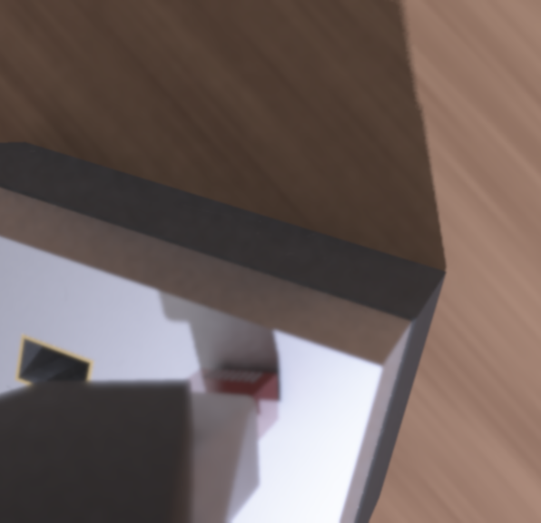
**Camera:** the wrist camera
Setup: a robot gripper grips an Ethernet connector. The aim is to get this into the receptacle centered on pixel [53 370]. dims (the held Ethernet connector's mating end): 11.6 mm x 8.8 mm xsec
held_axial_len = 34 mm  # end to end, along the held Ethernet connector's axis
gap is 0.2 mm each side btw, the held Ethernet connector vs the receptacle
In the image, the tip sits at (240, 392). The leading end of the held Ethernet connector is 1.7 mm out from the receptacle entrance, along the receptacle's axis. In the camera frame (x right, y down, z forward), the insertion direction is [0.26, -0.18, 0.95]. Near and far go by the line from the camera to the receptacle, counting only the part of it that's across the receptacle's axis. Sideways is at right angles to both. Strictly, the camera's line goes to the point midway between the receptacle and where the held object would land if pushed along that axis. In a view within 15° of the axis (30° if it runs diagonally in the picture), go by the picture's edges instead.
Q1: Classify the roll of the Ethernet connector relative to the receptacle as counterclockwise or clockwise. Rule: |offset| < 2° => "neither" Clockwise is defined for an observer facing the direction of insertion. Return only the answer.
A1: counterclockwise

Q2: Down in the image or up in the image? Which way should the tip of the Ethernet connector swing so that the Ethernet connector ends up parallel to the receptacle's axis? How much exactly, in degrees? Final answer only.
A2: up, 0.3°

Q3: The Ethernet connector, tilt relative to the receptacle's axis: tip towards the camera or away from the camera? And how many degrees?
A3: towards, 0.2°

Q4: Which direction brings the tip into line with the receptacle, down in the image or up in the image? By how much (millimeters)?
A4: up, 17.6 mm

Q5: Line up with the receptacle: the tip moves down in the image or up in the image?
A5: up

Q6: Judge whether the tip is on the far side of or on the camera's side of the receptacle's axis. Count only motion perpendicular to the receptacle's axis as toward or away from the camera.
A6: camera's side

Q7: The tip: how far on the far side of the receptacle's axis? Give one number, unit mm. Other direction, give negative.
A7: -26.5
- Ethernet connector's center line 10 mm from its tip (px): (208, 420)
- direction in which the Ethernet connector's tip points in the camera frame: [0.27, -0.18, 0.95]
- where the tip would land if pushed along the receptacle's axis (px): (244, 388)
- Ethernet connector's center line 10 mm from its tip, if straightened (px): (209, 420)
